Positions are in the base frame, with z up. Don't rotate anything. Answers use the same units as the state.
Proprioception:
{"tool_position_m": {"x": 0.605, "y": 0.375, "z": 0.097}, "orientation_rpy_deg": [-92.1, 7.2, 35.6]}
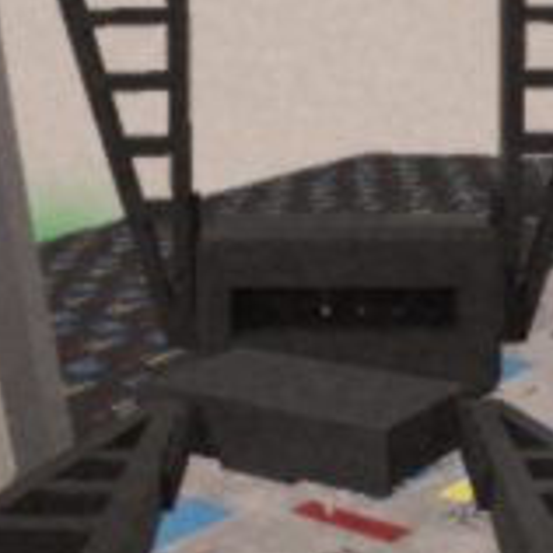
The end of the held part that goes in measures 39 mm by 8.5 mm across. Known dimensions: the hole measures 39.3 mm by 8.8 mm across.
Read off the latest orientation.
[-92.1, 7.2, 35.6]
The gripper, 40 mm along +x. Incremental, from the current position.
{"x": 0.040, "y": 0.000, "z": 0.000}
